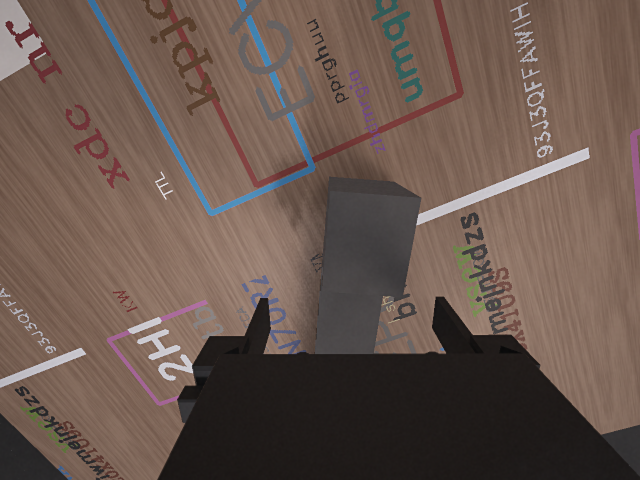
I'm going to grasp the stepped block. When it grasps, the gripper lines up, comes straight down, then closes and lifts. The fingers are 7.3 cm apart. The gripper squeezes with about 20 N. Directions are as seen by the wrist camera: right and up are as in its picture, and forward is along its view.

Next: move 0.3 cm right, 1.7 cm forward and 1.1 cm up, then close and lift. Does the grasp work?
Yes.

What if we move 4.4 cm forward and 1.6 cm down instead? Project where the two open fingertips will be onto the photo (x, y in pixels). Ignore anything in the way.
(282, 321) and (404, 321)

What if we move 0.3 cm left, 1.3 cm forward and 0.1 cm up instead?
(267, 305) and (416, 304)
